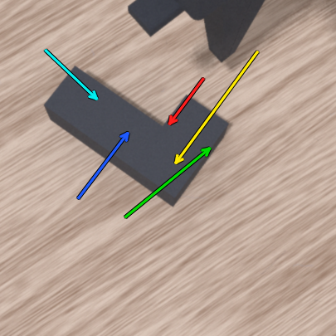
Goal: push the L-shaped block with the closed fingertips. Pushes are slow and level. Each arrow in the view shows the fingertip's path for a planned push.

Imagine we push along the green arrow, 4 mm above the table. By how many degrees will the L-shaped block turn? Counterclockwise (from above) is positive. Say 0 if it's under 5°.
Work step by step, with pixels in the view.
The push goes from (125, 216) to (209, 148).
In the view, it goes mostly right.
The center of mass is at (138, 136).
The push's line passes below the center of mass.
Pushing right, below the center of mass, turns it counterclockwise.
Answer: 44
